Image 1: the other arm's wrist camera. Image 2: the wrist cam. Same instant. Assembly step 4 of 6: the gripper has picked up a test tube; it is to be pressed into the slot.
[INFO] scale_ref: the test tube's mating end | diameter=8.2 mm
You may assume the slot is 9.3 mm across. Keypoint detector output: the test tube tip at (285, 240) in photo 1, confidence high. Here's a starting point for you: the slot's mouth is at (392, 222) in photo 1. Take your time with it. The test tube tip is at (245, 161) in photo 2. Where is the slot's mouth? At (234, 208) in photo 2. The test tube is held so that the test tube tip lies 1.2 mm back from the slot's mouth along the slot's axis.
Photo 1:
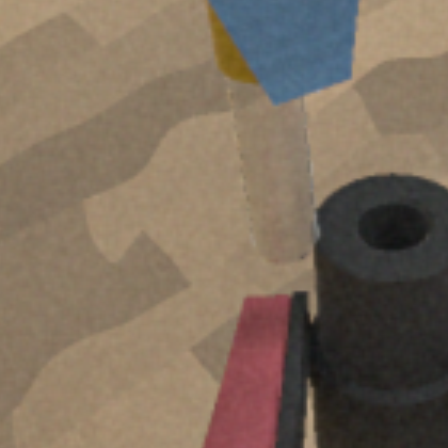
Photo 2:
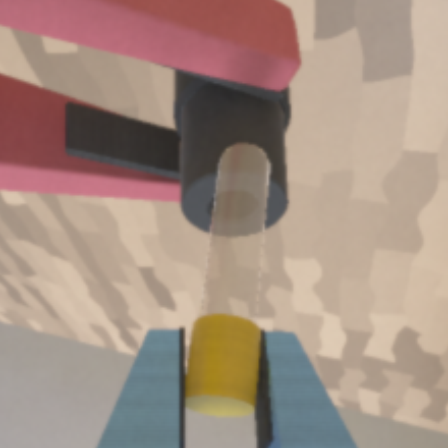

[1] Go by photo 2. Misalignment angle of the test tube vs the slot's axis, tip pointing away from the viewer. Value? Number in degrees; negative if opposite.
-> 4

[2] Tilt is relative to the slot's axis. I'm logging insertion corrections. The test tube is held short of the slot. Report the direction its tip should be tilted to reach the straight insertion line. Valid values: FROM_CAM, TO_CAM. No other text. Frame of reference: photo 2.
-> TO_CAM

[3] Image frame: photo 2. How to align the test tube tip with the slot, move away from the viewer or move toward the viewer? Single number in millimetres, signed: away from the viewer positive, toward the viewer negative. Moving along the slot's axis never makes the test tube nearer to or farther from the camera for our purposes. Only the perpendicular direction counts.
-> 13.9

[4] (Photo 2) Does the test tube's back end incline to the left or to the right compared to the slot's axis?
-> Left

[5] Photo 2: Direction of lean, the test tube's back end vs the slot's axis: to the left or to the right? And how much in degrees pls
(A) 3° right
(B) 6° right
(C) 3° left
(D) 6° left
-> D
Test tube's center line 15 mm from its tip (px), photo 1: (274, 154)
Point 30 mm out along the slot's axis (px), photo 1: (390, 20)
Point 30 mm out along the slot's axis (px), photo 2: (238, 356)
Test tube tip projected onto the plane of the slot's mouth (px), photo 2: (244, 155)
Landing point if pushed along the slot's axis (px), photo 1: (286, 247)

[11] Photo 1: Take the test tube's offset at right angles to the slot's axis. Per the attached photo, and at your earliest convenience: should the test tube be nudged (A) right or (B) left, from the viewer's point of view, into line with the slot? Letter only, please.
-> A

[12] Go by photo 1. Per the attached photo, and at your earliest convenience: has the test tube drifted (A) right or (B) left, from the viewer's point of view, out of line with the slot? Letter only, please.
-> B
